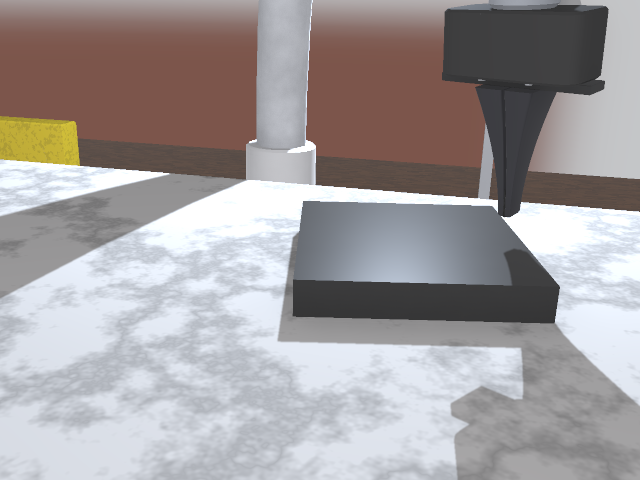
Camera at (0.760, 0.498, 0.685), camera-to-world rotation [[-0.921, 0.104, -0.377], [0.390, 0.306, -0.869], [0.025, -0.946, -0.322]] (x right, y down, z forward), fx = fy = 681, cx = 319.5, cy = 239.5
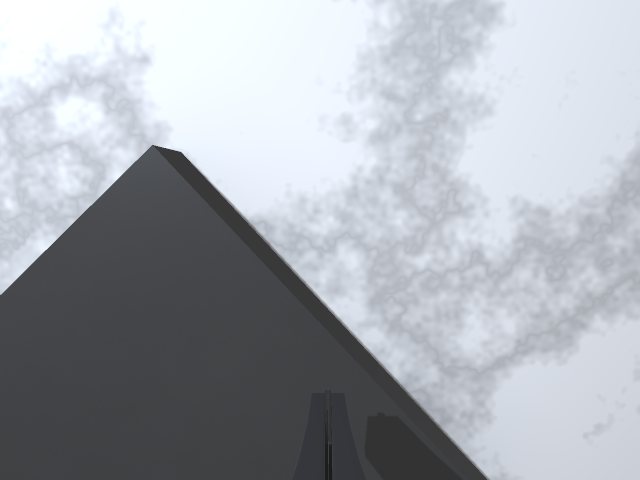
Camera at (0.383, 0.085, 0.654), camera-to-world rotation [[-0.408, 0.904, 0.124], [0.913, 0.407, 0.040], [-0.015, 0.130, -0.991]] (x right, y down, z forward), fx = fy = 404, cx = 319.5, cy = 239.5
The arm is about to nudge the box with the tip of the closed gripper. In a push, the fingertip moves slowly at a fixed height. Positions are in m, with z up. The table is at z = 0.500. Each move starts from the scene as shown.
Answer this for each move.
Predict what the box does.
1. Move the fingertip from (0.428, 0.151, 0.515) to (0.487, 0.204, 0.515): It slides, and turns clockwise by about 10° (seen from above).
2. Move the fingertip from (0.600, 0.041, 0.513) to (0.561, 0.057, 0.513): It slides along with almost no turn.
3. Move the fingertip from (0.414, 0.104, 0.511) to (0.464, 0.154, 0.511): It slides, and turns clockwise by about 15° (seen from above).
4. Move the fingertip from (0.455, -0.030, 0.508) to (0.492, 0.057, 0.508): It slides along with almost no turn.
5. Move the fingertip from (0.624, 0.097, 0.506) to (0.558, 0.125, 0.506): It slides, and turns counterclockwise by about 20° (seen from above).
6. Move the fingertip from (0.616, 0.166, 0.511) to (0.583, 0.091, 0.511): It slides, and turns clockwise by about 20° (seen from above).
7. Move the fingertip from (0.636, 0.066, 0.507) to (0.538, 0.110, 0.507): It slides, and turns counterclockwise by about 20° (seen from above).
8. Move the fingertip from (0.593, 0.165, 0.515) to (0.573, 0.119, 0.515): It slides, and turns clockwise by about 10° (seen from above).
